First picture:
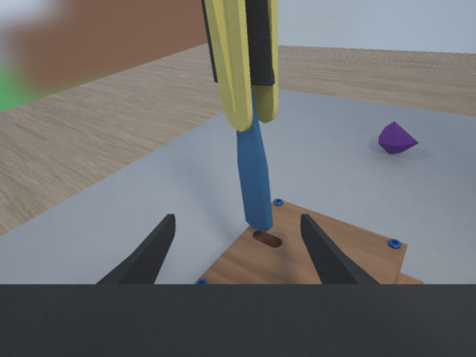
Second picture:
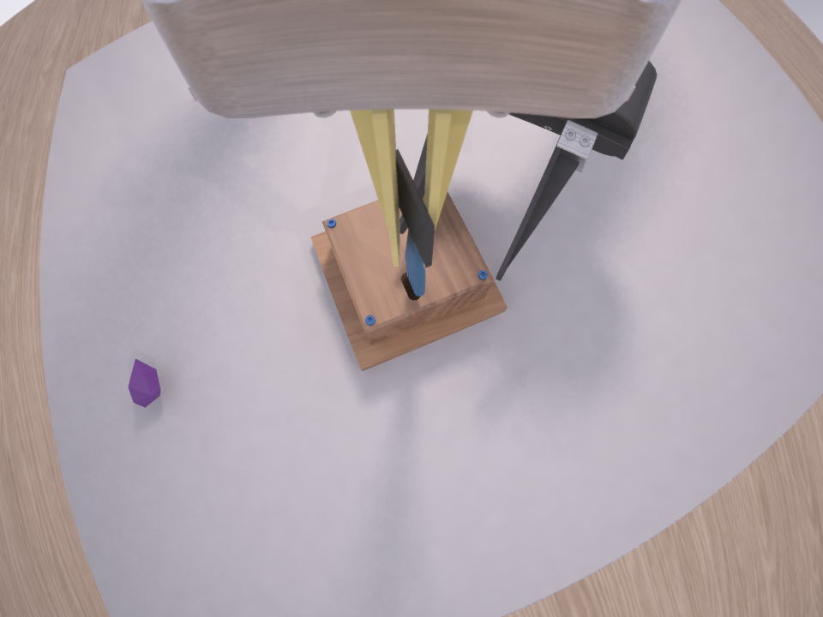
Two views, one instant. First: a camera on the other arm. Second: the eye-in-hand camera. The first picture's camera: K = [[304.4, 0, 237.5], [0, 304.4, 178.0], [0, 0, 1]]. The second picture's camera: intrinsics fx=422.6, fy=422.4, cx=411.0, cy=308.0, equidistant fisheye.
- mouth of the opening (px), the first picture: (266, 238)
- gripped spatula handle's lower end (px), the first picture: (259, 228)
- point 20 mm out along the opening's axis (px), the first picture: (264, 211)
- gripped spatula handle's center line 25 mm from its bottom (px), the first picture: (255, 189)
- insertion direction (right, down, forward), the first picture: [0.11, 0.82, 0.56]
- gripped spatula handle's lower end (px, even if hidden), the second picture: (416, 284)
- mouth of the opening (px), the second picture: (410, 286)
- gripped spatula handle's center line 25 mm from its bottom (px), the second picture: (415, 271)
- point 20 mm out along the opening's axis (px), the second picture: (410, 274)
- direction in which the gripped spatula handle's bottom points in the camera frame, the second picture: [0.02, 0.21, 0.98]
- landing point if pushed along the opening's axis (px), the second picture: (415, 289)
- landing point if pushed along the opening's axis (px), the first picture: (260, 239)

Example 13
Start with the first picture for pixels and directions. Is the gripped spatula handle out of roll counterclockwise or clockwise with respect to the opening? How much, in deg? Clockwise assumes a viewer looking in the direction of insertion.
1 deg clockwise

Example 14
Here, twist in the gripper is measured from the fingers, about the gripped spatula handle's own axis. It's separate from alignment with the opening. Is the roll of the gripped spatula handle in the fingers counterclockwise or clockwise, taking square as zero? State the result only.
counterclockwise

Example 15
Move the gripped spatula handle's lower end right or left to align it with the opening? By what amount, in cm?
0.3 cm right

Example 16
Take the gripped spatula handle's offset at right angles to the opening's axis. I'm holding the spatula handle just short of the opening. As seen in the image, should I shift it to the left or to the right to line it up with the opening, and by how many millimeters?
To the right, 3 mm

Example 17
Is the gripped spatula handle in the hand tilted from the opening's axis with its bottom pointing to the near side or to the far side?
near side

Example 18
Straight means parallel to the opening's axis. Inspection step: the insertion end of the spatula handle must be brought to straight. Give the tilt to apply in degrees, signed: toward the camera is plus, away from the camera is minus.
-4°

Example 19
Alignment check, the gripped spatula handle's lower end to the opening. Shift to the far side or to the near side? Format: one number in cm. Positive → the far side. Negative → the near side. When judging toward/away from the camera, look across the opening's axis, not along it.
0.0

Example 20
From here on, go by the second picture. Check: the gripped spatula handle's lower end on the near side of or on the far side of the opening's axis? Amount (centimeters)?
0.2 cm to the near side

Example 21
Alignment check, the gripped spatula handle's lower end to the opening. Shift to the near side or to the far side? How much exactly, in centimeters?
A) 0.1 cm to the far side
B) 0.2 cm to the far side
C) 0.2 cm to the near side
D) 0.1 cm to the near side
B
